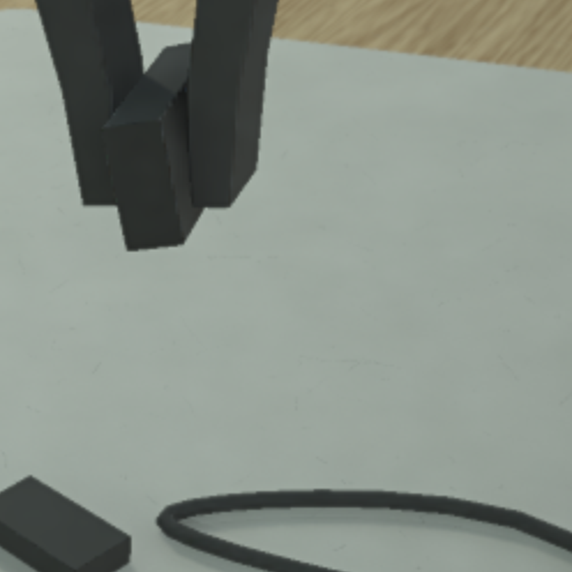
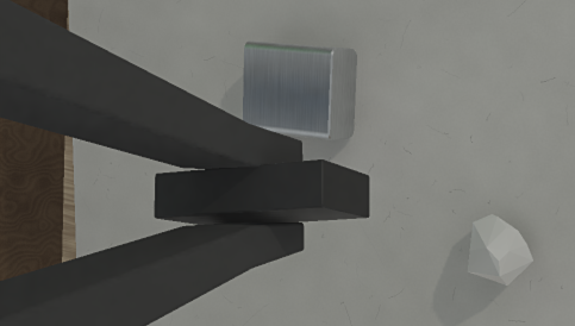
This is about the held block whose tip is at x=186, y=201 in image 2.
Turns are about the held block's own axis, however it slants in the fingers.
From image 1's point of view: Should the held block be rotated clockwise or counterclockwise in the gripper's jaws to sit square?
clockwise
